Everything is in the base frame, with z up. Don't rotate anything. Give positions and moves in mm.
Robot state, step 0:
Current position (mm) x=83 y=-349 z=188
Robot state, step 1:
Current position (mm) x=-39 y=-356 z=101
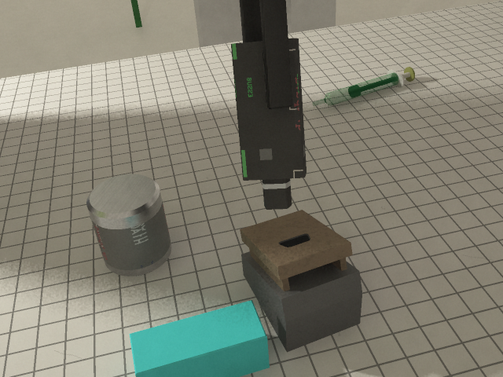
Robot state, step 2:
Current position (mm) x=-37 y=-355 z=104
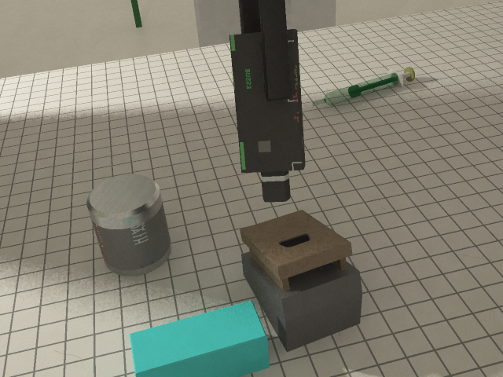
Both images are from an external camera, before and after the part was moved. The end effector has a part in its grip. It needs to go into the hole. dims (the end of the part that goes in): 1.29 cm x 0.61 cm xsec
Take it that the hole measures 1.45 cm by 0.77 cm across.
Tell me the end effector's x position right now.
-37
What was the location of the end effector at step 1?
x=-39 y=-356 z=101
